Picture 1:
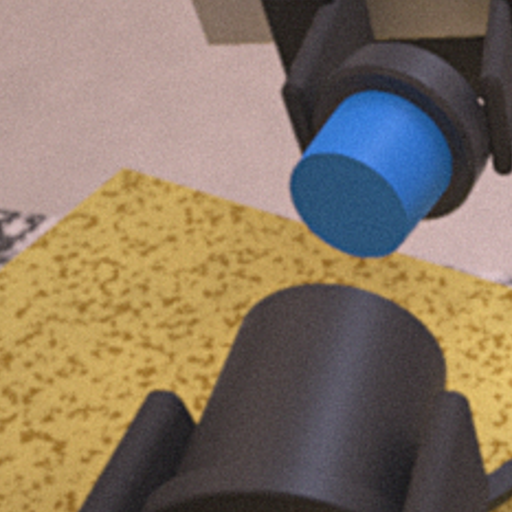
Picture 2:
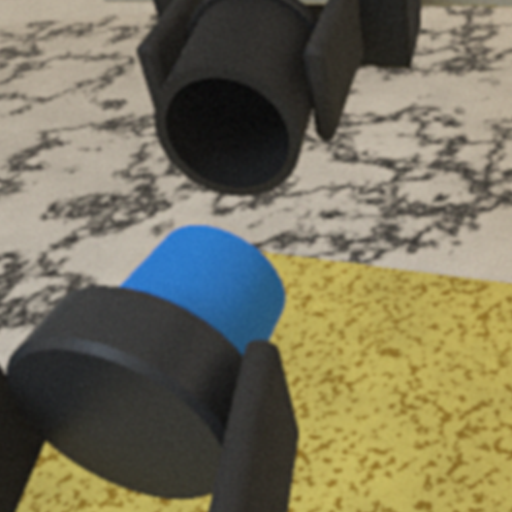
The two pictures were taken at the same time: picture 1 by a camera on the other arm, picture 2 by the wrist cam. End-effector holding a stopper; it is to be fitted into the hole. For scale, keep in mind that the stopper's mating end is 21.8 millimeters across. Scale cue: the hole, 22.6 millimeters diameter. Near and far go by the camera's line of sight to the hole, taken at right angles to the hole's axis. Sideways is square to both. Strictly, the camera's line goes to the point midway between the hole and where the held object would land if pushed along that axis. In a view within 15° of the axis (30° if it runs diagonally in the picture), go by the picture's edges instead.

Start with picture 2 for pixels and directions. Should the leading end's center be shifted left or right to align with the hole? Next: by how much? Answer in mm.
Left, 6.9 mm
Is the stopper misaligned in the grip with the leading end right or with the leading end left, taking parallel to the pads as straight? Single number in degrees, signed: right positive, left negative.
15
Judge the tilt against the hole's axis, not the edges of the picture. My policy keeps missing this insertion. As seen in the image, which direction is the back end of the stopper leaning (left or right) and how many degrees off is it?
Left, 12 degrees
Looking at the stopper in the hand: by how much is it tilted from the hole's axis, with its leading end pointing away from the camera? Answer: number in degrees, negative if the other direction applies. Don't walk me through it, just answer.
-6
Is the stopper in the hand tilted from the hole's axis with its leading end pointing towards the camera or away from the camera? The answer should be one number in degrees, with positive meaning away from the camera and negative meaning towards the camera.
-6
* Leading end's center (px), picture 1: [348, 208]
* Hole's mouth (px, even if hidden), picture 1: [345, 363]
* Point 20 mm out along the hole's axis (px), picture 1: [370, 273]
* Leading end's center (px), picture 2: [222, 280]
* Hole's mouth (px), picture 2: [228, 135]
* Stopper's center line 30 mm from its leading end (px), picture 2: [119, 431]
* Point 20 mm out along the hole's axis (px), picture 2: [203, 198]
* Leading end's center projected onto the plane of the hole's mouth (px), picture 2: [268, 140]
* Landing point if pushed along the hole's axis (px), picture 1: [292, 371]
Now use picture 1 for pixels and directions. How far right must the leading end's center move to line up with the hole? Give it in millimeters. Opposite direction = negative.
6.0
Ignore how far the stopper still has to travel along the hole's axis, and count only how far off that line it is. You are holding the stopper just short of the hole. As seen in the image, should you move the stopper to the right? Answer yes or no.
Yes
